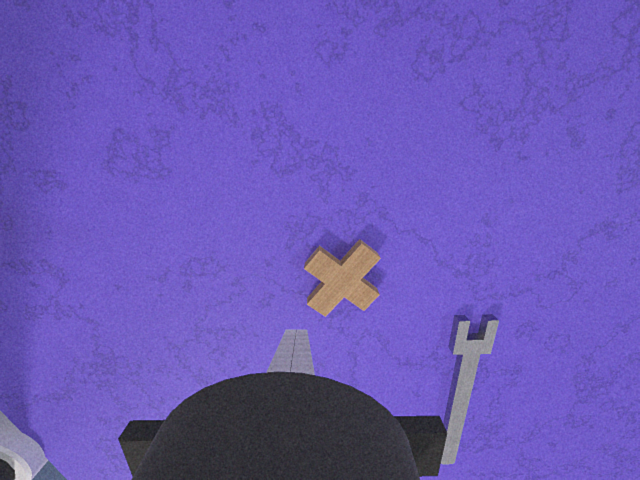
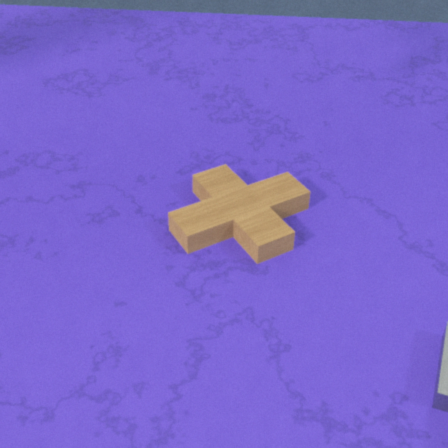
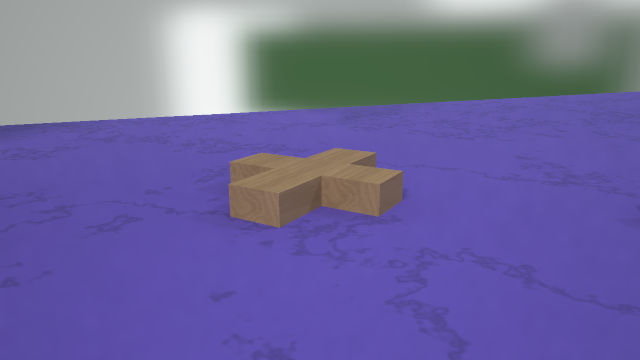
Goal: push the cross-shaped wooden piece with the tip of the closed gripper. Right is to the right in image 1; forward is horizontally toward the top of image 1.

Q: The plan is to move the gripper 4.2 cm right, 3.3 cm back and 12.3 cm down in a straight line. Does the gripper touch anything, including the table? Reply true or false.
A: true
